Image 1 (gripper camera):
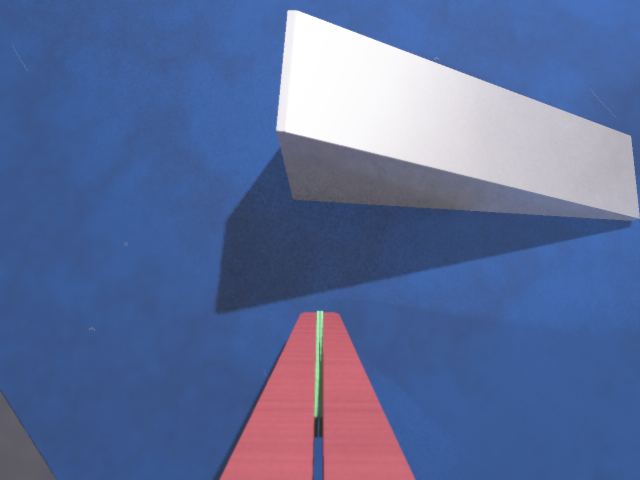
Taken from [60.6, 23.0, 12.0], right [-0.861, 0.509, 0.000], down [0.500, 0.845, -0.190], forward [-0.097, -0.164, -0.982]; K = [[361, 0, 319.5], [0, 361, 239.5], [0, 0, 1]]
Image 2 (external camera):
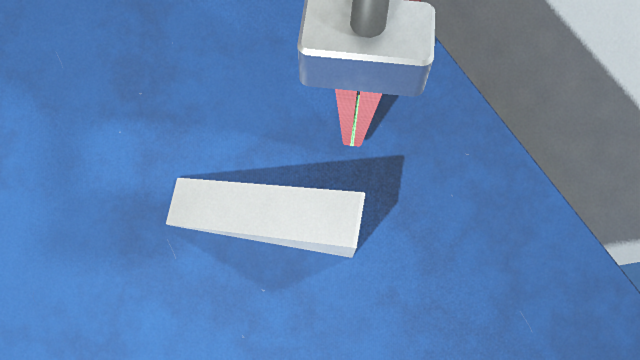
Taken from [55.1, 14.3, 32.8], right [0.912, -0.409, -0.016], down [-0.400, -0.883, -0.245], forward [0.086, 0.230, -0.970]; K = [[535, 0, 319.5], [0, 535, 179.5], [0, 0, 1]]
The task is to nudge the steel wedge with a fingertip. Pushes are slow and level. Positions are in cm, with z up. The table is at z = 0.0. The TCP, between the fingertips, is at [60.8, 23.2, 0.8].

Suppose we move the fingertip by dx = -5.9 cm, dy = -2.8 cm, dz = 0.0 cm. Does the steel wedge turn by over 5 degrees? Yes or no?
No

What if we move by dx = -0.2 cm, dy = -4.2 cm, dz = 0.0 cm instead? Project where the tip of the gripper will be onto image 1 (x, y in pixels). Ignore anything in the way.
[259, 202]
